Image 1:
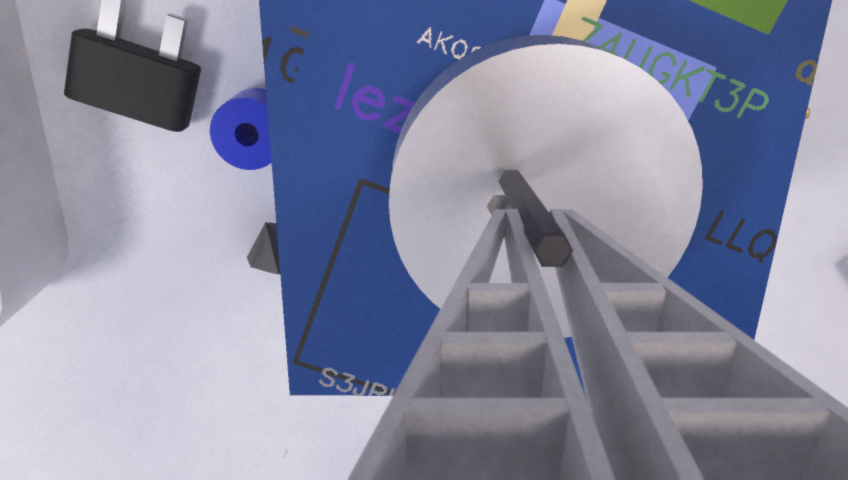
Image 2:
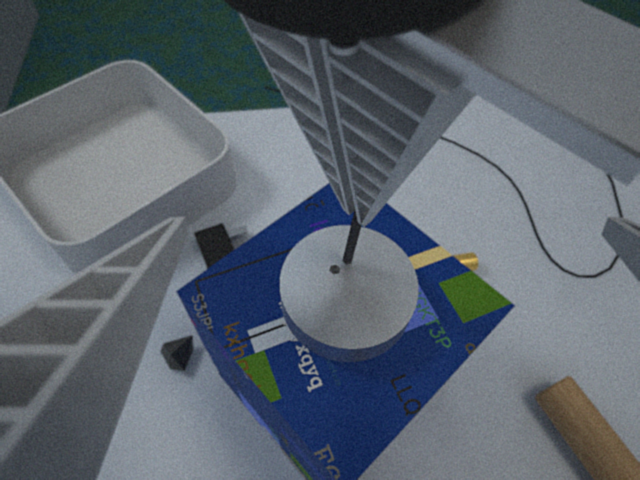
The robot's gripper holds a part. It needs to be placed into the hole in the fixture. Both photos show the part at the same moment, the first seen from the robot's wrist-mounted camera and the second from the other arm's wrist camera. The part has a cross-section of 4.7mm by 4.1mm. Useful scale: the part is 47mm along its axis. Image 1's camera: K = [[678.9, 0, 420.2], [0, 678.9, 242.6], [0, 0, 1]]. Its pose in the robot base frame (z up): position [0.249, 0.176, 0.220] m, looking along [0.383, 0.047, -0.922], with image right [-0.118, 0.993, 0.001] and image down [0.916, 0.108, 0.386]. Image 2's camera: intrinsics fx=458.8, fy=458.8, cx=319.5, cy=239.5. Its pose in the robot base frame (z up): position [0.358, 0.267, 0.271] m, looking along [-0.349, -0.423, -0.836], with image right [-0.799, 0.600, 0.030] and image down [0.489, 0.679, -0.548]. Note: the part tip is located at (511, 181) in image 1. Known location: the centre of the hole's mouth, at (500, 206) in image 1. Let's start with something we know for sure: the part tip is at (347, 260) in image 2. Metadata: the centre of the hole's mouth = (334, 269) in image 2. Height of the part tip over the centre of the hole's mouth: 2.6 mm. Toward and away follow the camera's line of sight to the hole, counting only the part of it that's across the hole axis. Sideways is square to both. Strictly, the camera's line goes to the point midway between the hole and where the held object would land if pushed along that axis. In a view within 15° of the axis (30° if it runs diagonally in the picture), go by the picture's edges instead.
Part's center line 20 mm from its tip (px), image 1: (524, 203)
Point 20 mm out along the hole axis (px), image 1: (513, 248)
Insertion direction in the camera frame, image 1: [0.00, -0.39, 0.92]
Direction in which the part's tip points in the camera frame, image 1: [0.02, -0.26, 0.97]
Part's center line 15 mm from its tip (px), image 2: (352, 238)
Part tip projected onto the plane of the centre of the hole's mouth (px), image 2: (346, 263)
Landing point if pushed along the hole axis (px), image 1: (509, 176)

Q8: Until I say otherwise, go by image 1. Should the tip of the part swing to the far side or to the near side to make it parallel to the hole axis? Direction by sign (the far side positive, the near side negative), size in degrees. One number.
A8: -8

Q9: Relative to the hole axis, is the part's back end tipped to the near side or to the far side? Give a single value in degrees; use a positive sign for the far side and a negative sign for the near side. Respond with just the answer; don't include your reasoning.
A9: -8

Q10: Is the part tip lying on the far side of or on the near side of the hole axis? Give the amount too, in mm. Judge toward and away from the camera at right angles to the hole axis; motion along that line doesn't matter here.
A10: 4.8 mm to the near side

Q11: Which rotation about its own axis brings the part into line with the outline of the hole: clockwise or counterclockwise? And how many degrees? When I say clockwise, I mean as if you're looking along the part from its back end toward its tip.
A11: 1 degree clockwise

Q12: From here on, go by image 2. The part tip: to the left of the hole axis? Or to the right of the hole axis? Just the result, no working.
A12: Right

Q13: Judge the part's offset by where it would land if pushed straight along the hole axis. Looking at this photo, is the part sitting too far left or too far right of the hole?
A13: It's sitting too far right.
